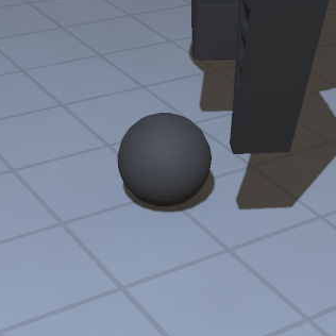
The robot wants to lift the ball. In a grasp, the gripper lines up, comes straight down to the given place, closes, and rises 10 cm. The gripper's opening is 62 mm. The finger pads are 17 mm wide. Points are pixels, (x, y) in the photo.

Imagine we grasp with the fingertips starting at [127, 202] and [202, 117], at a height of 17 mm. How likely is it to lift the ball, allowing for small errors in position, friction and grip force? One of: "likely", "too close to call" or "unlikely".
likely
